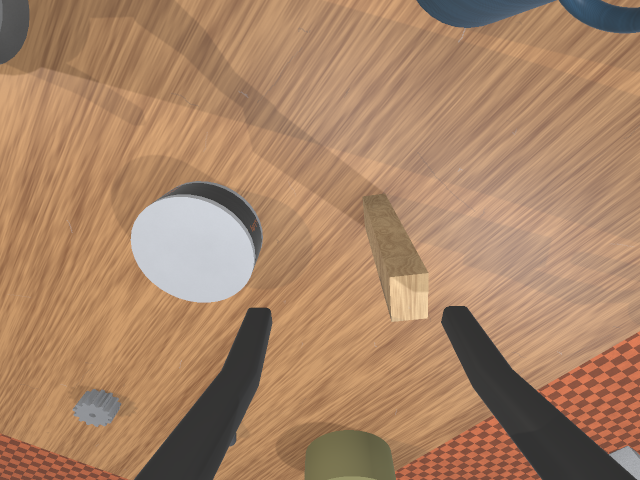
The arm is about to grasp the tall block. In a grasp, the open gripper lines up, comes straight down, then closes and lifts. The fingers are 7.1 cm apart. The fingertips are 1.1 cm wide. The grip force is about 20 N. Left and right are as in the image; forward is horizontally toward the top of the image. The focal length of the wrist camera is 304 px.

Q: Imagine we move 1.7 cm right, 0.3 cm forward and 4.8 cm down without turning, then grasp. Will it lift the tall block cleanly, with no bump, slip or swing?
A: Yes
